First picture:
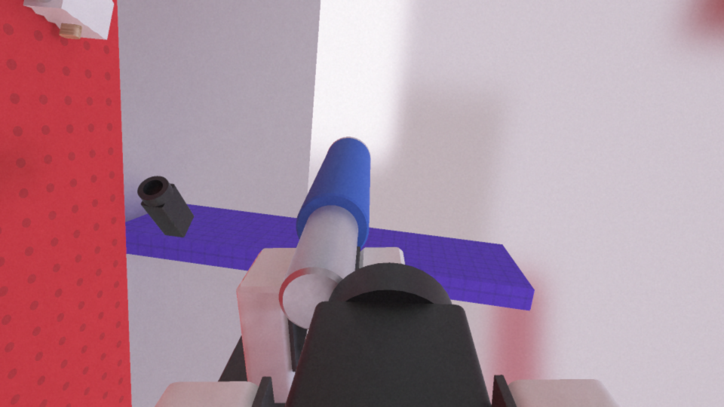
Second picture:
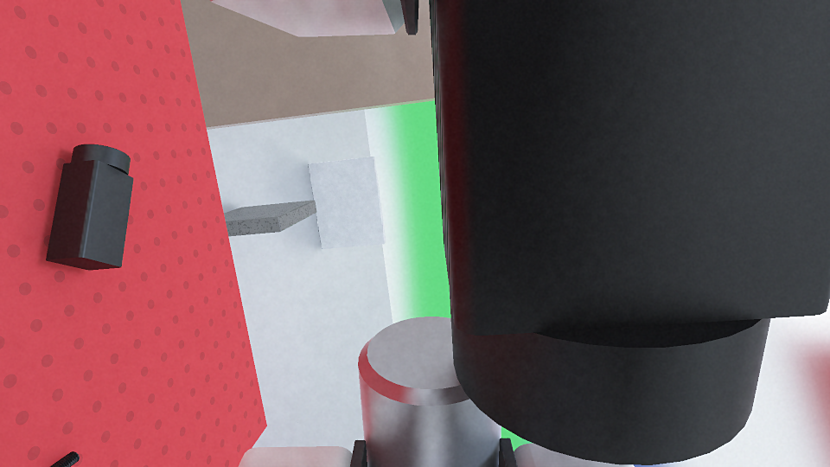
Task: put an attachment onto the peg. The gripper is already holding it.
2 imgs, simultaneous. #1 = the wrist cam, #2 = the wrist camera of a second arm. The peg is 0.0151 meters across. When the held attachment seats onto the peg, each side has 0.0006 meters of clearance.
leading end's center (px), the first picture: (389, 318)
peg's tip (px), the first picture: (314, 302)
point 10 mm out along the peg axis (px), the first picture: (307, 334)
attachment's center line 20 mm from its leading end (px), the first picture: (388, 396)
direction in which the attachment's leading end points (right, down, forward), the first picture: [0.07, -0.34, 0.94]
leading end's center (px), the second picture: (588, 358)
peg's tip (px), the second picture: (430, 348)
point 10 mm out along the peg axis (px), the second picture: (428, 259)
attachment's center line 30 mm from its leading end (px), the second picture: (607, 17)
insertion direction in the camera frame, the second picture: [0.03, 0.94, 0.33]
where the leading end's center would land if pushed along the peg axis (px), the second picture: (587, 364)
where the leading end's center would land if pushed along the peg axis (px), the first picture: (389, 316)
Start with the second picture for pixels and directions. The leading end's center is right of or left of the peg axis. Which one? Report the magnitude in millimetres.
right, 15.5 mm
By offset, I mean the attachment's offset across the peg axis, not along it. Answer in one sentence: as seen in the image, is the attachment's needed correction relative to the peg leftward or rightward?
Its needed correction is leftward.
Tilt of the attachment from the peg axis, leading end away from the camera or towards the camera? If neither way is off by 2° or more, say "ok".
ok
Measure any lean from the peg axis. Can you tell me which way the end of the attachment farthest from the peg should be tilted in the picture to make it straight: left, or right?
Right
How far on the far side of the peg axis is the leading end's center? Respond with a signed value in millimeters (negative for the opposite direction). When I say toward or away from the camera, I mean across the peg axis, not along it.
-0.4
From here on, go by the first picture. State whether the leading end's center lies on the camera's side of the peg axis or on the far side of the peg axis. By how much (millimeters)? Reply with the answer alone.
far side, 1.9 mm
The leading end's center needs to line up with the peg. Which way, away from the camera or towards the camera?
towards
